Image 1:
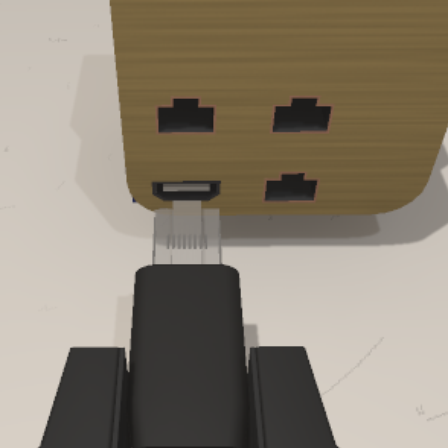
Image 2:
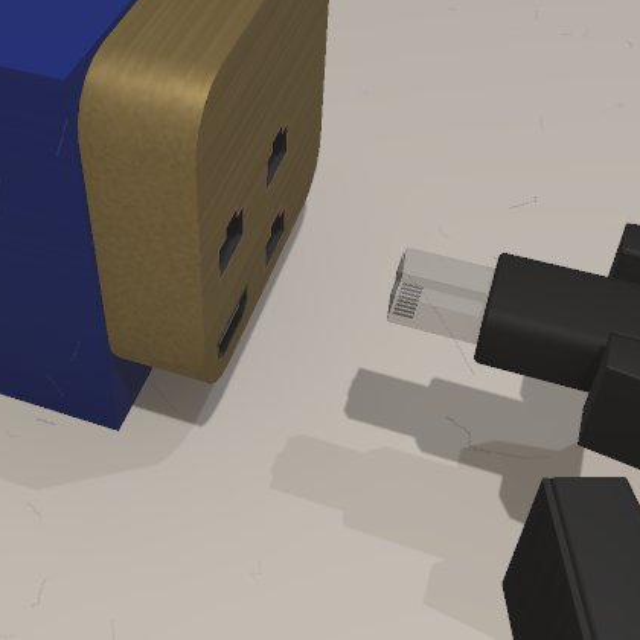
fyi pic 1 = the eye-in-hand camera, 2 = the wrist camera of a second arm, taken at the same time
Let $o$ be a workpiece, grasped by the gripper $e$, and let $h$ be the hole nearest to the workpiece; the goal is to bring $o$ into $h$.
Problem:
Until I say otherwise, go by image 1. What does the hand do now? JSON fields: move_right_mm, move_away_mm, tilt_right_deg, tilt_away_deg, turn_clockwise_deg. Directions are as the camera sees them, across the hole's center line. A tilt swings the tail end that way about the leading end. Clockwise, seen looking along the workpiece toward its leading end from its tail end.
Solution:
{"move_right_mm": -0.1, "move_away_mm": -0.1, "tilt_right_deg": 0, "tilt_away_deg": 0, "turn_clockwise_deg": 0}
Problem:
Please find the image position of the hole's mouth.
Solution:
(185,119)
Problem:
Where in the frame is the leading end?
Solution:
(186,220)
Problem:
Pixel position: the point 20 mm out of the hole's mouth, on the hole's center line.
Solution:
(186,184)
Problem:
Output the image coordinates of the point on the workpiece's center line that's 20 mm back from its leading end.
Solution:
(187,311)
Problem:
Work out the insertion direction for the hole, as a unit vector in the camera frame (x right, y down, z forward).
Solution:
[0.00, -0.70, 0.72]
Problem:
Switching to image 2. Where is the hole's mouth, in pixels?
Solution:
(231,242)
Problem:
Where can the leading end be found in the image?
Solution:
(396,283)
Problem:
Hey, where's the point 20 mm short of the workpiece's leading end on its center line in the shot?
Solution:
(517,313)
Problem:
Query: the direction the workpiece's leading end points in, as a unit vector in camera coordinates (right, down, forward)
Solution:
[-0.94, -0.23, 0.27]
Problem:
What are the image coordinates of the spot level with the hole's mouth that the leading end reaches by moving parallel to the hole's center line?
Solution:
(231,242)
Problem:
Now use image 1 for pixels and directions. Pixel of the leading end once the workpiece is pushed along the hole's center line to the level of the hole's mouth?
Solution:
(186,120)
